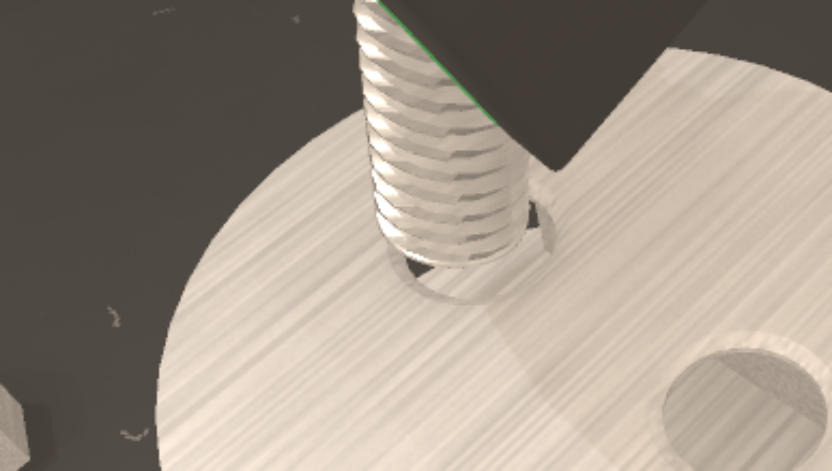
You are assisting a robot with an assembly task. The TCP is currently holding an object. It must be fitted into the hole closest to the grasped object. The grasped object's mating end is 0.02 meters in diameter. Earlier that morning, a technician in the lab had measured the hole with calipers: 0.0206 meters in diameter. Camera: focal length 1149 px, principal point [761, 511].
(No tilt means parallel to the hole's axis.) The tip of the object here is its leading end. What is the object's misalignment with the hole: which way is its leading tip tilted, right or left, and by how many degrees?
Left, 11 degrees
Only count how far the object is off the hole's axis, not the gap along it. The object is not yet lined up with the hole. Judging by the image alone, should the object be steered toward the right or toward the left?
Toward the right
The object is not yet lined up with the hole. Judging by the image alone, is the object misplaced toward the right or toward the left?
Toward the left
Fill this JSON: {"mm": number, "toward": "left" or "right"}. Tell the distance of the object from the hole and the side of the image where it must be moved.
{"mm": 2.7, "toward": "right"}
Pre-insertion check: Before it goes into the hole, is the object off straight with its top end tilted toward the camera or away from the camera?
Its top end is tilted 3° away from the camera.
